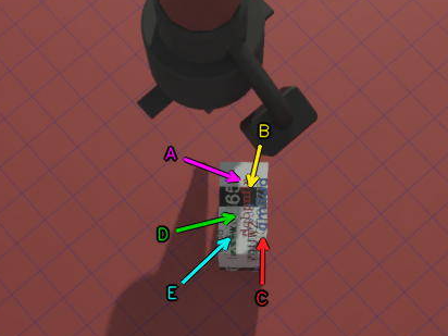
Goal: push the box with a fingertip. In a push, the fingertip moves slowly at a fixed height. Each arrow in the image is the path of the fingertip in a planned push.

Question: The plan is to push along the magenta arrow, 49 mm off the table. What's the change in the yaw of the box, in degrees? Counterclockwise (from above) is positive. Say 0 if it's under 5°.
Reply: -17
